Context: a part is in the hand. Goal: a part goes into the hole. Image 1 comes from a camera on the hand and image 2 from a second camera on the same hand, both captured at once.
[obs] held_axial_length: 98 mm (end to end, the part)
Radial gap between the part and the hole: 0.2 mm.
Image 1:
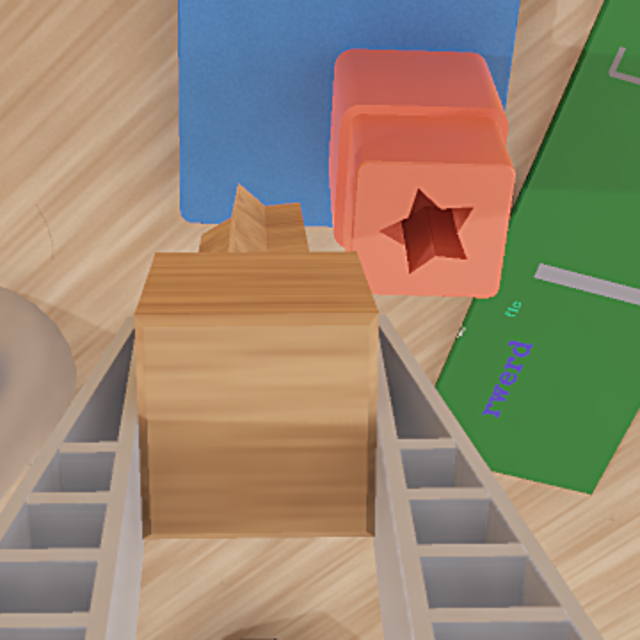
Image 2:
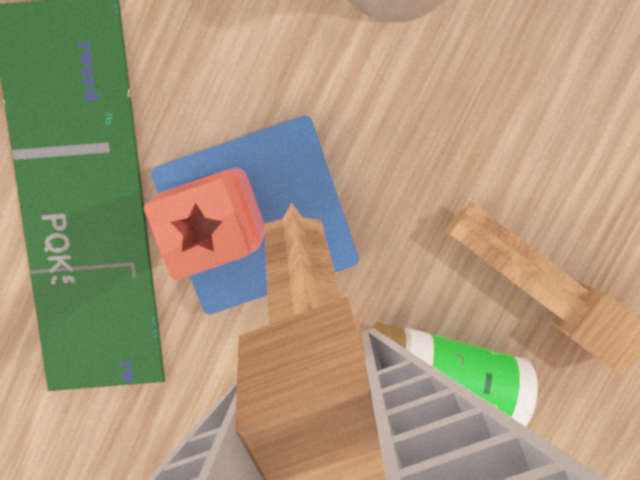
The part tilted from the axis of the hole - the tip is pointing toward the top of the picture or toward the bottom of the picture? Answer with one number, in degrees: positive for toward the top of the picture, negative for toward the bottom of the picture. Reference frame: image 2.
16.1
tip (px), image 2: (293,230)
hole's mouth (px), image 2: (196,230)
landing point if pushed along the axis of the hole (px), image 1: (257,185)
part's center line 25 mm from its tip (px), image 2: (298,266)
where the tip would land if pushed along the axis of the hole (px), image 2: (294,223)
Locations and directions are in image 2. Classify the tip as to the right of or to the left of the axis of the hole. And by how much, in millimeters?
33.8 mm right
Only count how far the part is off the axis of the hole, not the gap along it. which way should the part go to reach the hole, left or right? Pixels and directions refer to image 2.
left
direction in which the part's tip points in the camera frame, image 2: [-0.10, -0.42, 0.90]
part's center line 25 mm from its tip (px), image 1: (256,266)
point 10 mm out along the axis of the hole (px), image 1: (434,258)
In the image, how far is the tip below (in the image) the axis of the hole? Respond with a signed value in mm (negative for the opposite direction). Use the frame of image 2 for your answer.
-2.3
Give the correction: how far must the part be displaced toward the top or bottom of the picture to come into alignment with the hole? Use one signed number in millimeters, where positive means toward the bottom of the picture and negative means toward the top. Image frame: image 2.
+2.3 mm
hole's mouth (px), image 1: (429,232)
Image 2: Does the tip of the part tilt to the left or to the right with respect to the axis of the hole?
left
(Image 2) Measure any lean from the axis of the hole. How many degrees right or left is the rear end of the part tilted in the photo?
4.9° right.
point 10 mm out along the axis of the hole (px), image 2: (191,234)
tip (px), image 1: (255,234)
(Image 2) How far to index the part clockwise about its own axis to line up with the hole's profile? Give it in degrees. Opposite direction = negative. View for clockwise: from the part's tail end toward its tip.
1.9
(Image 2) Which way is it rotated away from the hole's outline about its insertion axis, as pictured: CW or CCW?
CCW
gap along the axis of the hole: 18.7 mm
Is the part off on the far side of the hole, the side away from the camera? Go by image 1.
No
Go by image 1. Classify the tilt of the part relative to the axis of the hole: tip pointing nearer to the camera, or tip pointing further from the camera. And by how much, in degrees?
16.6° further
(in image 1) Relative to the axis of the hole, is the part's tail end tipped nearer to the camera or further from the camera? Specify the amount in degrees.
16.6° nearer
